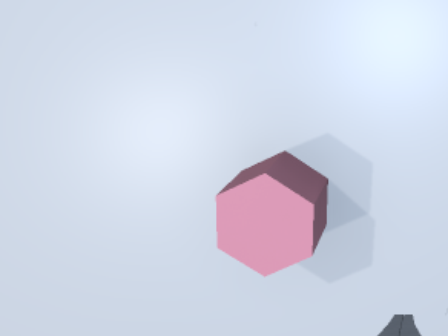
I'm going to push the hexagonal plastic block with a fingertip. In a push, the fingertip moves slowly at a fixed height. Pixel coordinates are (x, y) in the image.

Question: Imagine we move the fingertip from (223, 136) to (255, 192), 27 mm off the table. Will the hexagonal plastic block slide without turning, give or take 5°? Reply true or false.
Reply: true
